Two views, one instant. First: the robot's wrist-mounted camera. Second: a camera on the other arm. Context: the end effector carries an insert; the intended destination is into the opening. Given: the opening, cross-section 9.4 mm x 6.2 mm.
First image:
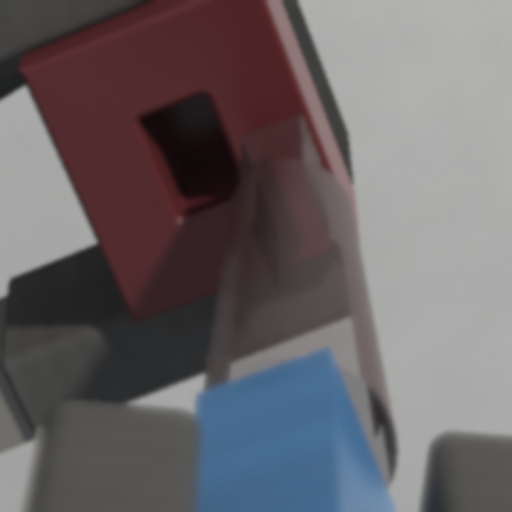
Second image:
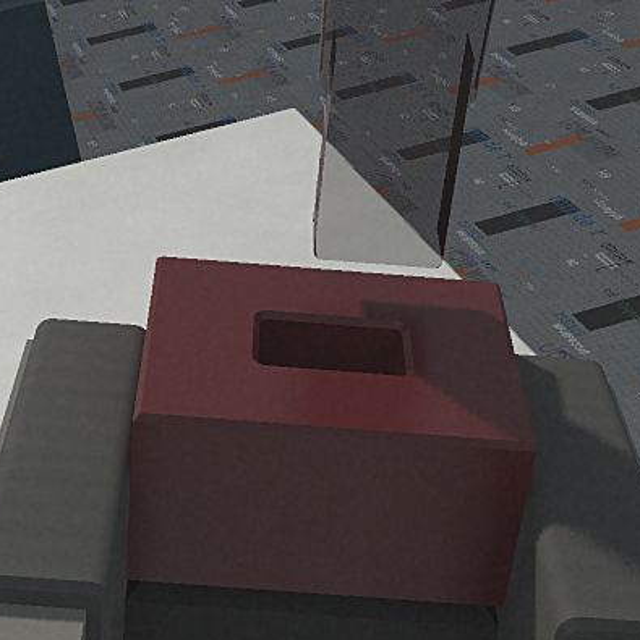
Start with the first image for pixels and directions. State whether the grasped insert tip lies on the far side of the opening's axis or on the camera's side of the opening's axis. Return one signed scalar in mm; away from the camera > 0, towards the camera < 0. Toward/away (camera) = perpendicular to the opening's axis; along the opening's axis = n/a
-0.4

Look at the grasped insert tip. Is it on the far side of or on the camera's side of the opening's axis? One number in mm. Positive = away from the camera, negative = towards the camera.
-0.4

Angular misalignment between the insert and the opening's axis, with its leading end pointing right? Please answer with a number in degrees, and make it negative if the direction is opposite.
0

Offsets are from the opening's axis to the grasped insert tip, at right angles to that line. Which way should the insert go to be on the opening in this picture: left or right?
left

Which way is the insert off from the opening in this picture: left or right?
right
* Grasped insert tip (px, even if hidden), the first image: (289, 170)
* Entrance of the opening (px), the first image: (192, 158)
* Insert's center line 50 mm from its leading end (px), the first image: (297, 448)
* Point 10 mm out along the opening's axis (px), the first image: (189, 202)
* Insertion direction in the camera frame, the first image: [0.01, -0.52, 0.85]
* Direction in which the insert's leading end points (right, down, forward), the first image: [0.01, -0.52, 0.85]
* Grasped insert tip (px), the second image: (375, 246)
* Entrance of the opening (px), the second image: (332, 342)
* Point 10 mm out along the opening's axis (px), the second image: (349, 201)
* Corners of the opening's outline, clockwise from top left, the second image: (260, 312), (402, 323), (407, 372), (258, 361)
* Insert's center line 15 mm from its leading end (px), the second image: (404, 30)
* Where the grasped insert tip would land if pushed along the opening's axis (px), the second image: (370, 289)
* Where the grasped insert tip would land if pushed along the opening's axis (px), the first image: (289, 156)
